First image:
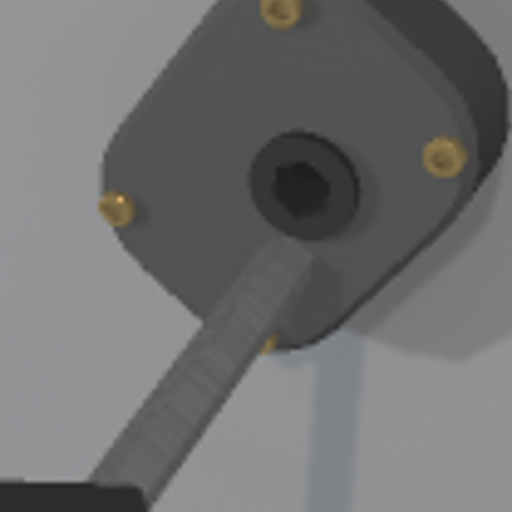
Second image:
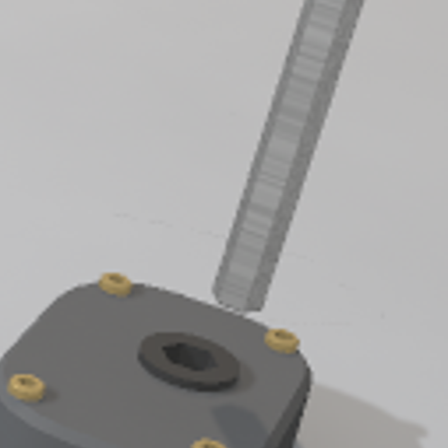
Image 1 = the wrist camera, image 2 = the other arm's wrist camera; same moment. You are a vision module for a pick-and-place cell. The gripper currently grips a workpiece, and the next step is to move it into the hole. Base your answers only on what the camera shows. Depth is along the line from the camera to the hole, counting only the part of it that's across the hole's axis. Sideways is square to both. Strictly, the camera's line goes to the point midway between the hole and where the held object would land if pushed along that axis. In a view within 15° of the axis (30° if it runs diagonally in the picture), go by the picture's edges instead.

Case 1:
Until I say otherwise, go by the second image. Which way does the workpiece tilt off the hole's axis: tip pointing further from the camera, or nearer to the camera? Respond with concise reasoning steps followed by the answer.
If it were straight, the workpiece would be seen about 65° from end-on
It's seen about 69° from end-on
Its back end leans 69 - 65 = 4° further from the camera, so its tip points nearer to the camera
Answer: nearer
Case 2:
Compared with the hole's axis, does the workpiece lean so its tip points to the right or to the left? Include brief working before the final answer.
Tip at [235, 303]
30 mm back along its center line: [315, 59]
If it were straight, that would be at [303, 60]
The difference has a component of 11.3 px to the right
At about 9.4 px/mm, that's 11.3 / 9.4 = 1.2 mm
Its back end leans asin(1.2 / 30) = 2° that way, so its tip points to the left
Answer: left
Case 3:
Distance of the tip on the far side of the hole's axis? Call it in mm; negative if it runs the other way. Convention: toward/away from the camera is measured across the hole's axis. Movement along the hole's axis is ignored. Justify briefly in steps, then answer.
The second image: tip at [235, 303], hole at [190, 356]
The first image: tip at [287, 260], hole at [301, 190]
Let g be the gap along the axis, d the offset away from the second image's camera, and s the offset to the right in the second image
s ≈ 3.4 mm
In the second image it looks 7.3 mm out along the axis: 0.9 g + 0.44 d = 7.3
In the first image it looks 5.9 mm out along the axis: 0.62 g - 0.78 d - 0.08 s = 5.9
Solving: g = 8.6 mm, d = -1.1 mm
Answer: -1.1
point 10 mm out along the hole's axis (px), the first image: [259, 240]
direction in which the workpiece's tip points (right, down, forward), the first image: [0.47, -0.62, 0.62]
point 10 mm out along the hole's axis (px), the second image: [210, 281]
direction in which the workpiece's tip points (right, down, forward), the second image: [-0.22, 0.90, 0.36]
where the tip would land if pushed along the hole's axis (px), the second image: [217, 368]
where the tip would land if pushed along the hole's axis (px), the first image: [323, 216]
